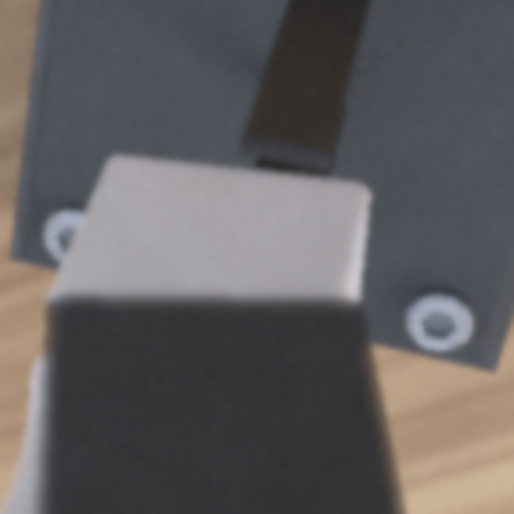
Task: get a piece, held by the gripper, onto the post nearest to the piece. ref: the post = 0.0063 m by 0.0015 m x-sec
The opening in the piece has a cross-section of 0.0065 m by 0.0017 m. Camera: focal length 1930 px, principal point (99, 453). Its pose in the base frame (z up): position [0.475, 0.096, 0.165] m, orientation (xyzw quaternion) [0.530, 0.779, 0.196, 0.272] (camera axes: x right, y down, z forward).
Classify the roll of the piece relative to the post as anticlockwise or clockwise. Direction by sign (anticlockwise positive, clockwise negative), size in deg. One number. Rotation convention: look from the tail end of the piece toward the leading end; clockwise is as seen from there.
7
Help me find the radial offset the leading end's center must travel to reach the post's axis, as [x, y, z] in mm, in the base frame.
[-0.1, 1.4, 0.0]
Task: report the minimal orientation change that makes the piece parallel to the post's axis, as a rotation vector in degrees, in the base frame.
[0, 0, 0]
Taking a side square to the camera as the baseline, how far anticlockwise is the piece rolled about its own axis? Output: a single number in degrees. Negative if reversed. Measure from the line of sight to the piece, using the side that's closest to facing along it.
12
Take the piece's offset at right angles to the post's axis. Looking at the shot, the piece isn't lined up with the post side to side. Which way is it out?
Left
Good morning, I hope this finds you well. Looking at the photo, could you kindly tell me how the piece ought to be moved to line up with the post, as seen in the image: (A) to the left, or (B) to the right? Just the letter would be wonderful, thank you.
B
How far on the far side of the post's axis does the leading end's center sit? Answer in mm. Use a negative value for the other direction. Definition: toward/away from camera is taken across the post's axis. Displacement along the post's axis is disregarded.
0
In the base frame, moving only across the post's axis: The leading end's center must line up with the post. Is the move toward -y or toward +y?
+y
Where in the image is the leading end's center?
(233, 247)
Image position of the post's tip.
(283, 156)
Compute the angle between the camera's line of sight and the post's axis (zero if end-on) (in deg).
29
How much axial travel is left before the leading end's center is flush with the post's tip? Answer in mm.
13 mm
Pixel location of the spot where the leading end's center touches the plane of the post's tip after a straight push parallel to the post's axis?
(264, 150)
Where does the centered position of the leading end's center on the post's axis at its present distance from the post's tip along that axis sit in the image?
(254, 254)
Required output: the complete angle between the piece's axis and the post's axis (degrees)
0
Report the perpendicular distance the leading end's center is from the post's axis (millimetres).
1
